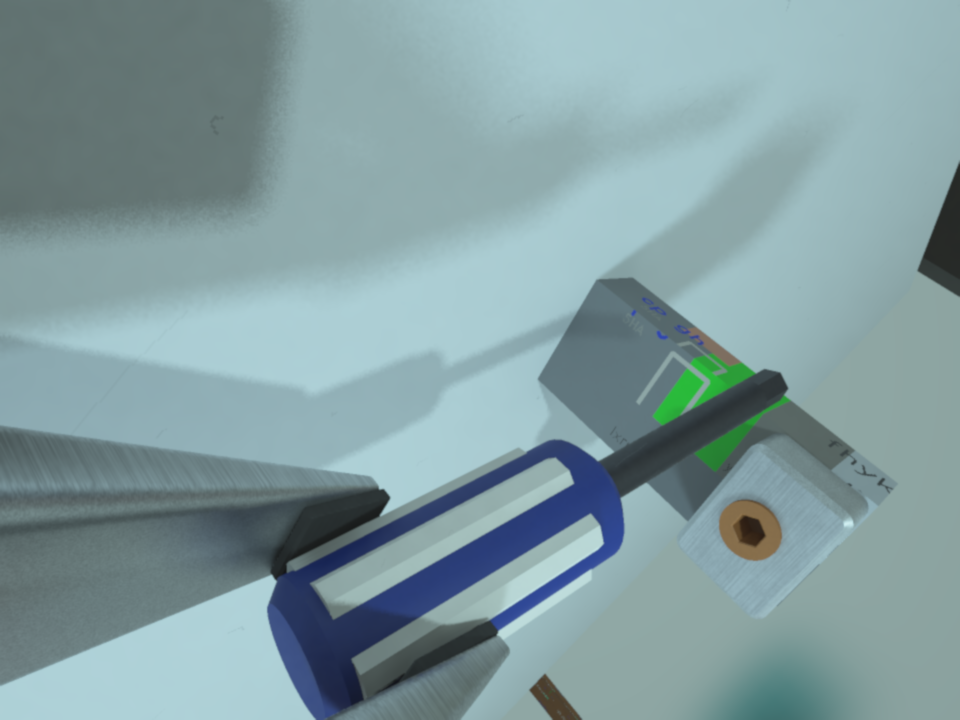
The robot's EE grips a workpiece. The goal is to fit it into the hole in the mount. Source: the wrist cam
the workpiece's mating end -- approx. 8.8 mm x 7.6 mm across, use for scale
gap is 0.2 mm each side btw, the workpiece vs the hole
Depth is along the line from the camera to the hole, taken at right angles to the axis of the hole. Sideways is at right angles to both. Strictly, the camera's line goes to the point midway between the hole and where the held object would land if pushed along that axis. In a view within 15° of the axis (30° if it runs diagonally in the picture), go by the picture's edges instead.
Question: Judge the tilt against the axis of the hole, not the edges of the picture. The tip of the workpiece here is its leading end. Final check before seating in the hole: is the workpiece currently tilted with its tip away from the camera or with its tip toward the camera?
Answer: It is tilted with its tip 19° toward the camera.
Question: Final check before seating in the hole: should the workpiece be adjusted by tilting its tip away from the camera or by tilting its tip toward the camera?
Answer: It should be adjusted by tilting its tip 19° away from the camera.
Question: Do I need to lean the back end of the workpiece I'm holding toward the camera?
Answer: Yes.
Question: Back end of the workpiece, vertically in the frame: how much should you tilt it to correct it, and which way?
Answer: 2°, up
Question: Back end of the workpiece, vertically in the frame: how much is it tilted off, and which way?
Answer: 2°, down
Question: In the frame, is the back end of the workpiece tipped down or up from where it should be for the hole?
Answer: down
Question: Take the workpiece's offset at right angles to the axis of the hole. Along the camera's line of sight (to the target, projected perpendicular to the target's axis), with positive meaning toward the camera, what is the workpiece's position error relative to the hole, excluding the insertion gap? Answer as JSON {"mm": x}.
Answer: {"mm": 35.0}
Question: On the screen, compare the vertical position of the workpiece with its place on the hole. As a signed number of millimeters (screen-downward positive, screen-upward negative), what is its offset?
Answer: -28.1 mm
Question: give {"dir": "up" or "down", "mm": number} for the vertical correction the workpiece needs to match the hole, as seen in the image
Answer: {"dir": "down", "mm": 28.1}
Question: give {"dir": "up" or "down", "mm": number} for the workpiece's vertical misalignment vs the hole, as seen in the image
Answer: {"dir": "up", "mm": 28.1}
